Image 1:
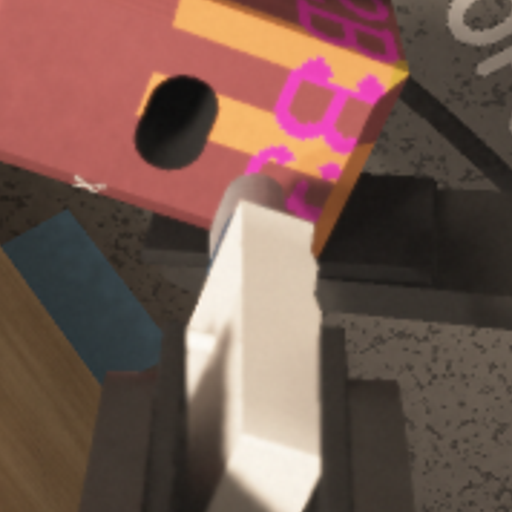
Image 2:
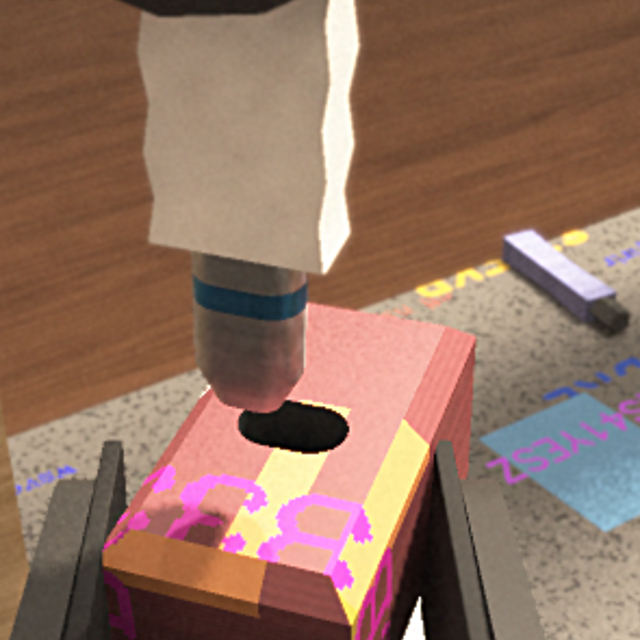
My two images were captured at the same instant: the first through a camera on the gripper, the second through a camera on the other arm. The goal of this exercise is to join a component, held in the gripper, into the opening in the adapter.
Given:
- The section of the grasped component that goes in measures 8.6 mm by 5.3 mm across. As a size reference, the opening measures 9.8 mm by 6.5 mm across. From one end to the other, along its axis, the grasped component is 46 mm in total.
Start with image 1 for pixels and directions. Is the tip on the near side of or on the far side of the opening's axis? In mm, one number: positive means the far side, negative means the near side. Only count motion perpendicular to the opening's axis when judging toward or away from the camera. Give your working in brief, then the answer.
Image 1: tip at [247, 199], opening at [176, 123]
Image 2: tip at [250, 397], opening at [292, 425]
Let g be the gap along the axis, d the offset away from image 1's camera, and s the offset to the right in image 1
s ≈ 6.1 mm
In image 1 it looks 6.5 mm out along the axis: 0.46 g + 0.89 d - 0.04 s = 6.5
In image 2 it looks 2.4 mm out along the axis: 0.77 g - 0.01 d - 0.64 s = 2.4
Solving: g = 8.2 mm, d = 3.3 mm
=> 3.3

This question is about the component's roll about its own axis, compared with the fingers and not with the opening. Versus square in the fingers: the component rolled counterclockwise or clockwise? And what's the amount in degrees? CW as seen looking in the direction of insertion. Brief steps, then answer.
Across its tip, its midline runs from [230, 194] to [265, 205]
Square in the fingers, that would run from [229, 199] to [266, 200]
So it's rolled about 19° clockwise
=> clockwise, 19°

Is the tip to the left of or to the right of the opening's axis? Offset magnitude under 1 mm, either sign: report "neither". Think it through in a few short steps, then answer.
Tip at [247, 199], opening at [176, 123]
Gap along the axis ≈ 8.2 mm
Pushed straight in, it lands at [245, 154]
Its miss has a component of 67.9 px right
Scale that way ≈ 11.06 px/mm
Offset = 67.9 / 11.06 = 6.1 mm
=> right

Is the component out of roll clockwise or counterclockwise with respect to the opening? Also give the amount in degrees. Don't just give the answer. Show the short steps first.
Across its tip, its midline runs from [230, 194] to [265, 205]
Matched to the opening, that would run from [230, 193] to [265, 206]
So it's rolled about 2° counterclockwise
=> counterclockwise, 2°

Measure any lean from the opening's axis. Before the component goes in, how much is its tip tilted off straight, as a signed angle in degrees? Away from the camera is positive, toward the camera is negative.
+3°

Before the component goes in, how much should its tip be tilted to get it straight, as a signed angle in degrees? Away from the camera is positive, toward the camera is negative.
-3°

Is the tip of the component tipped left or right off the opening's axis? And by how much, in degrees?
right, 1°

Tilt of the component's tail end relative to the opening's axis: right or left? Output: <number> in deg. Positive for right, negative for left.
-1

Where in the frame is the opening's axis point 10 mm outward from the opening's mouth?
[175, 178]

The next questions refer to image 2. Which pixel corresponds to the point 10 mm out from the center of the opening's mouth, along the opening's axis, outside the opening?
[288, 331]

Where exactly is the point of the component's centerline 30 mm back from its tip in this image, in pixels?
[248, 23]

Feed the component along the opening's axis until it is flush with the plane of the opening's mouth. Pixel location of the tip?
[256, 475]
